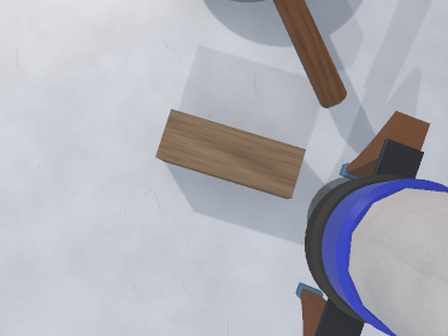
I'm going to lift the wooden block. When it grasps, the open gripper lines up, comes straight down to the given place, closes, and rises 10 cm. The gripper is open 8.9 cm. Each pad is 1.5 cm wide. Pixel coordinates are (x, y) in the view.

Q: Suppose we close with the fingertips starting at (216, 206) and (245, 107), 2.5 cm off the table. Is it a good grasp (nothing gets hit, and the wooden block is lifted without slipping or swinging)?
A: Yes.
